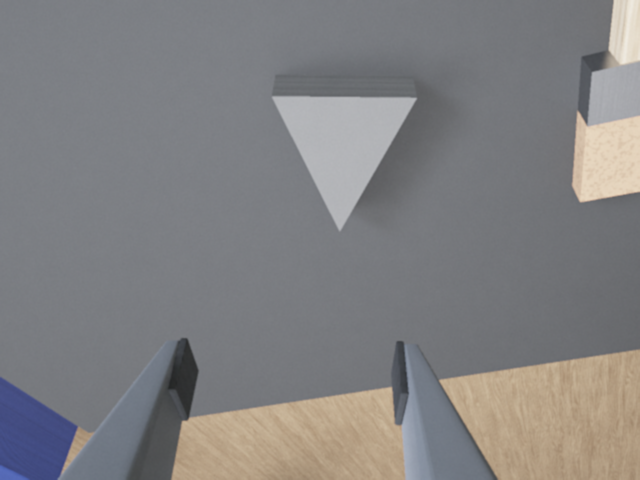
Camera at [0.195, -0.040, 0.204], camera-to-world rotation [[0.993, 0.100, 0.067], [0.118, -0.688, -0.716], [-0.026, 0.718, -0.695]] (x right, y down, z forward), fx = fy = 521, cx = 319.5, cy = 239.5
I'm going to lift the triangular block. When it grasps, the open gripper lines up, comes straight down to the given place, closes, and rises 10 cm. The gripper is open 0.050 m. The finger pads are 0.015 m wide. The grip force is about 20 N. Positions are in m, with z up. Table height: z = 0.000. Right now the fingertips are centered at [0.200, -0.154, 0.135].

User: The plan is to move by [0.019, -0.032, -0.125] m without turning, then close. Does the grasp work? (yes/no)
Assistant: yes

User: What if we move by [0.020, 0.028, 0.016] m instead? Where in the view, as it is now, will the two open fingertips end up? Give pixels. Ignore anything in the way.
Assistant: [272, 359] and [533, 363]

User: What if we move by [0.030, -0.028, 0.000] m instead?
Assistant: [303, 413] and [475, 416]

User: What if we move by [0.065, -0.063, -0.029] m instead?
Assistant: [387, 389] and [518, 391]

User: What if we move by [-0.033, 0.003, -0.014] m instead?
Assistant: [78, 289] and [268, 292]

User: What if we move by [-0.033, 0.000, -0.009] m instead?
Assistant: [71, 313] and [263, 316]

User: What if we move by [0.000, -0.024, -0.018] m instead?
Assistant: [209, 343] and [372, 346]

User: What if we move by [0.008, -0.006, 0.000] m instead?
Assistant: [225, 369] and [418, 372]
